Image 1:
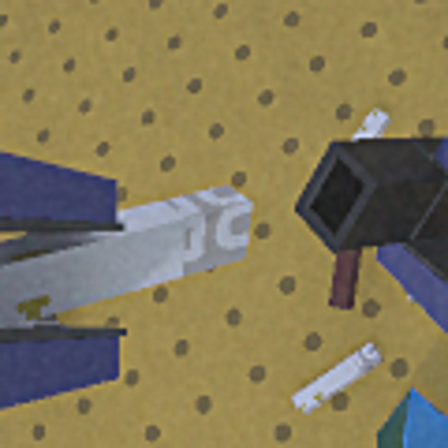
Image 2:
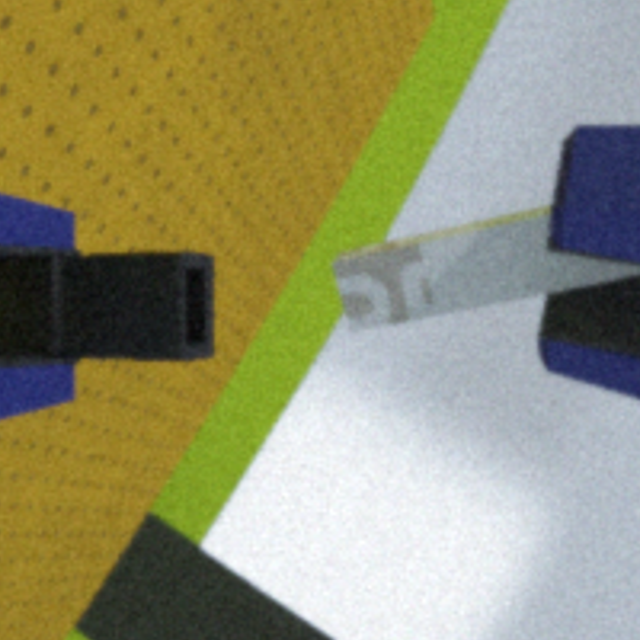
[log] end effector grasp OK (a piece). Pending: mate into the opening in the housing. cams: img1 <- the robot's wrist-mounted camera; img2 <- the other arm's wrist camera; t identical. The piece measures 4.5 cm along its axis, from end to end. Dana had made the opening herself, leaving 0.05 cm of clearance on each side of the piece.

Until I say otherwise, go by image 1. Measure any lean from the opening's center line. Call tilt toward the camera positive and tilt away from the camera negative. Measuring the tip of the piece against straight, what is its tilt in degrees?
+8°
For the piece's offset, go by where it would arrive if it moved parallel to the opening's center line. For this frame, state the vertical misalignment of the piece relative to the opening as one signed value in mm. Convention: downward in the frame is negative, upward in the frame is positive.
-2.2 mm
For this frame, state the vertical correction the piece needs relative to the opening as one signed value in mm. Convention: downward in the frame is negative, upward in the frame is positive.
+2.2 mm
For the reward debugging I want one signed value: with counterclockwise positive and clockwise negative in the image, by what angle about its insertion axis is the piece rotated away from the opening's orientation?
17°
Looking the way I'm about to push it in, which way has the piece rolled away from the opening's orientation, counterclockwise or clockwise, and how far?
Counterclockwise, 17°.
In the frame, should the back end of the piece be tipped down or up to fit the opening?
up
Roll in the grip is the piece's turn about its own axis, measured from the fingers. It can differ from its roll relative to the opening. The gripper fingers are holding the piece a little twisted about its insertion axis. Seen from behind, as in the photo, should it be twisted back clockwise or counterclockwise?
Counterclockwise
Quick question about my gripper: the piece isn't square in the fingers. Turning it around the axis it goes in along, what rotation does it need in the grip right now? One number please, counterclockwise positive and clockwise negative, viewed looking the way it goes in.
29°
